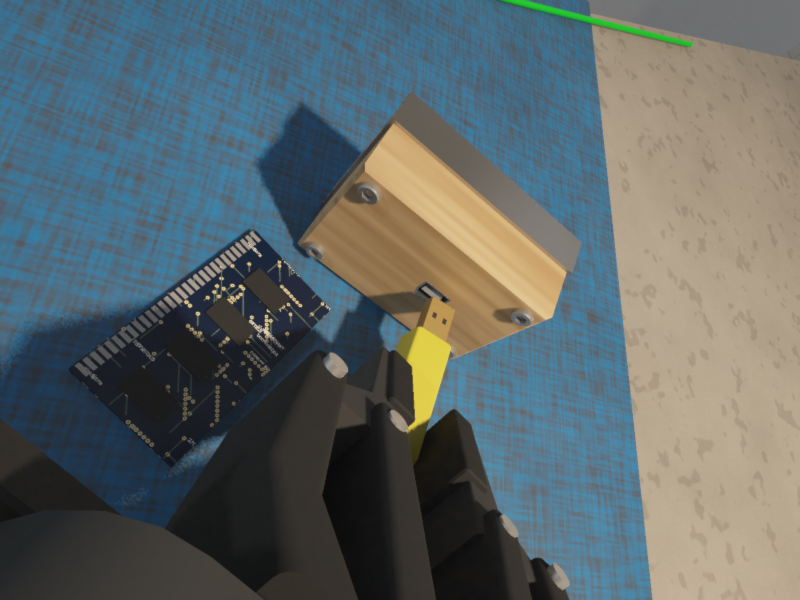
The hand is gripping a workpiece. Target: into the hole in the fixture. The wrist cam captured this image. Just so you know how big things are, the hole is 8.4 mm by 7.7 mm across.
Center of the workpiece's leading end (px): [437, 307]
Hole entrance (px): [430, 295]
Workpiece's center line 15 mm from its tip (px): [423, 349]
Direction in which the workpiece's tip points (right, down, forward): [0.30, -0.78, 0.55]
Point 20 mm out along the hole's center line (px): [404, 349]
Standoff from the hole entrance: 2.4 mm
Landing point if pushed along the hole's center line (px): [440, 301]
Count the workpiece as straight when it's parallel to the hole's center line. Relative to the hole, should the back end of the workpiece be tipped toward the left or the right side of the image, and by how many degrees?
Toward the left side, 6 degrees
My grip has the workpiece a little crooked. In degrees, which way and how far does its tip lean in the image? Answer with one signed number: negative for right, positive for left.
6°
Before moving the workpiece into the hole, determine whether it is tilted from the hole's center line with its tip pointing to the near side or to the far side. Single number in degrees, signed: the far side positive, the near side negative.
0
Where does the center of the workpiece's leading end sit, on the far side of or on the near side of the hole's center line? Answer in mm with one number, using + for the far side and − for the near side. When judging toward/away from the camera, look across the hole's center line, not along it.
0.2
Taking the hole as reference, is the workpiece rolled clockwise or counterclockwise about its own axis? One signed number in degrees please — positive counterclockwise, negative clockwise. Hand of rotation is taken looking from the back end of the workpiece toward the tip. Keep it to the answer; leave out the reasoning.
0
